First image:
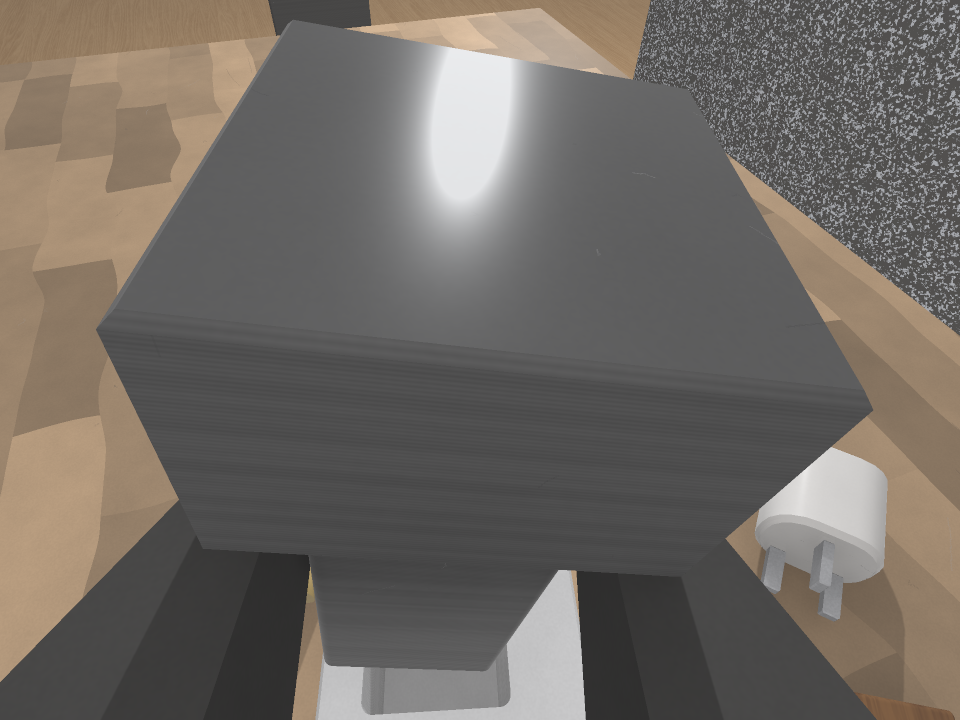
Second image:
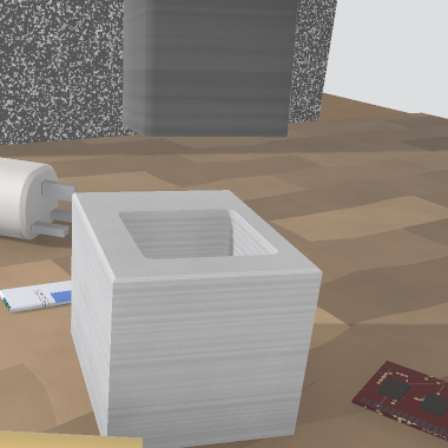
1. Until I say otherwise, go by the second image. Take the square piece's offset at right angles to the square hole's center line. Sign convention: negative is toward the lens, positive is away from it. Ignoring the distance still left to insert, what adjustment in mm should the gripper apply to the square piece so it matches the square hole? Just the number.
4.9

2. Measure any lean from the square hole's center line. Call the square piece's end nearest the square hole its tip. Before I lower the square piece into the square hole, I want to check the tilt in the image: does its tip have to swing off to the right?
No

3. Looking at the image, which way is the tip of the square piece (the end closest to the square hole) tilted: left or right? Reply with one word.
right

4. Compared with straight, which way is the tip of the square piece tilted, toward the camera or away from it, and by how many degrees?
Toward the camera, 7°

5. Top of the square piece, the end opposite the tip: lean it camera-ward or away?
Camera-ward

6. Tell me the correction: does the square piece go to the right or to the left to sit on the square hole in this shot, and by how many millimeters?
To the right, 0.9 millimeters

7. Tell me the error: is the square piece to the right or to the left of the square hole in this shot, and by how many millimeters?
To the left, 0.9 millimeters
